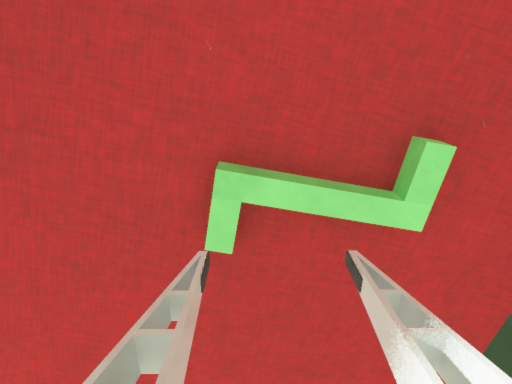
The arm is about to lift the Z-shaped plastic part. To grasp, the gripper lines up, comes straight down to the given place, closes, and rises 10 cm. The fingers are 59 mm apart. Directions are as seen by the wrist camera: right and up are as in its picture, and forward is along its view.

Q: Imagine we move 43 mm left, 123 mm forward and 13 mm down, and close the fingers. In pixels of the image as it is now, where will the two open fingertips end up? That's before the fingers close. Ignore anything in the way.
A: (180, 241) and (251, 241)

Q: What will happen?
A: It's held firmly, and lifts cleanly.

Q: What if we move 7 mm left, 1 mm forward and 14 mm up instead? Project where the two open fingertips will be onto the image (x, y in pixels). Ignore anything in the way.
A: (194, 224) and (328, 224)

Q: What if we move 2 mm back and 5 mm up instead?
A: (209, 246) and (346, 245)
